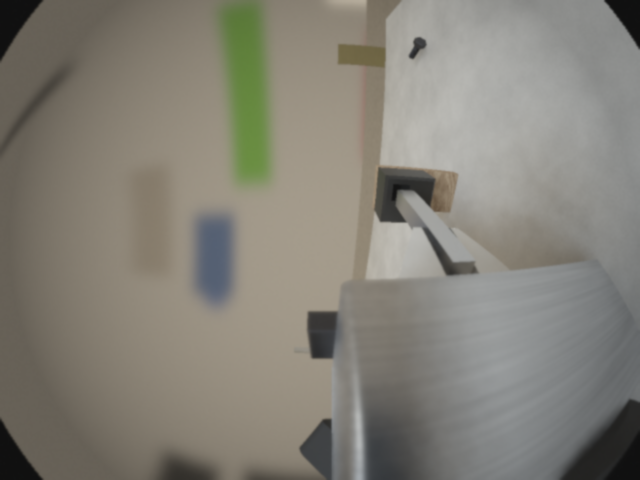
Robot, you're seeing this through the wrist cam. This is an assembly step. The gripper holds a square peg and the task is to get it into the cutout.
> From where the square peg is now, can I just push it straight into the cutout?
Yes. It's lined up and straight, so push it straight in.

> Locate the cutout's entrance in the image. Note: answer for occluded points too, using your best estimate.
(400, 192)

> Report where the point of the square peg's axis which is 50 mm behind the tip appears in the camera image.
(438, 241)

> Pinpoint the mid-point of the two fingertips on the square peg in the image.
(434, 230)

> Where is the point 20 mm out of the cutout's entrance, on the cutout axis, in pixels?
(411, 205)

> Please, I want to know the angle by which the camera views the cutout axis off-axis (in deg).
27°

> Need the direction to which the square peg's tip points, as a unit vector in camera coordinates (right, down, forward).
[0.00, -0.52, 0.85]

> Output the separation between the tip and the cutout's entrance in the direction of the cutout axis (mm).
9 mm

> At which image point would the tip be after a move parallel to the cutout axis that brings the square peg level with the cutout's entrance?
(400, 192)

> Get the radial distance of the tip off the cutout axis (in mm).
0 mm
